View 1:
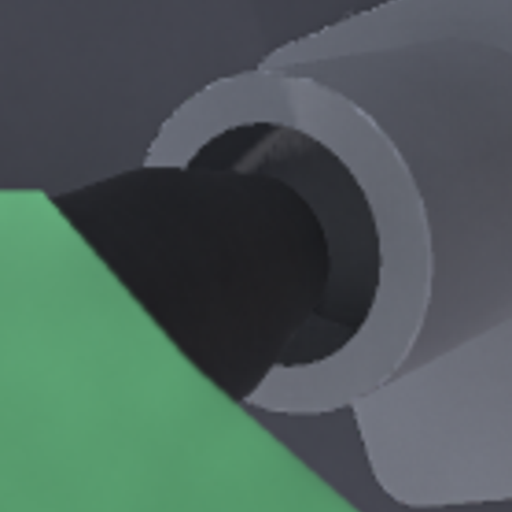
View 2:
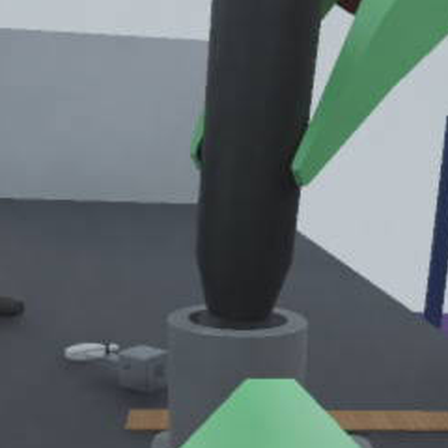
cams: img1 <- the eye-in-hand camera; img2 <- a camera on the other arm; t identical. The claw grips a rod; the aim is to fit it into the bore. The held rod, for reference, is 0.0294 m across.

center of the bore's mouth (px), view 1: (267, 246)
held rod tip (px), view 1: (260, 249)
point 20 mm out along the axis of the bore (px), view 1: (170, 279)
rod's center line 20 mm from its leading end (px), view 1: (159, 296)
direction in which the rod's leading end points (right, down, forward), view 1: [0.71, -0.26, 0.65]
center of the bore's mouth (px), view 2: (238, 318)
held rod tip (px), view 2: (238, 312)
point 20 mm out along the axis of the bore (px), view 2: (239, 252)
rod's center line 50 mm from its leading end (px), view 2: (254, 140)
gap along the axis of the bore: 1.7 mm
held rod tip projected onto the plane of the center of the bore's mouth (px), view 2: (238, 318)
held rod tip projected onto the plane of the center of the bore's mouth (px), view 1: (267, 247)
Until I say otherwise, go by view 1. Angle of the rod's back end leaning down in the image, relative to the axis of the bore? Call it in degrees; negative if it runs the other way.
+4
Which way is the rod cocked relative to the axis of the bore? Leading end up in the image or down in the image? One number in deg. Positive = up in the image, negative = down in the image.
+4
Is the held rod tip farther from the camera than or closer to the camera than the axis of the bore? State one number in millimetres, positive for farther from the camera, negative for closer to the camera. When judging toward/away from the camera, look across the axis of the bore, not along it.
+0.1
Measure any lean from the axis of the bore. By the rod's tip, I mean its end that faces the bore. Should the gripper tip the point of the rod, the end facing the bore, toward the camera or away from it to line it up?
Away from it
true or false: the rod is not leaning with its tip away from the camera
true
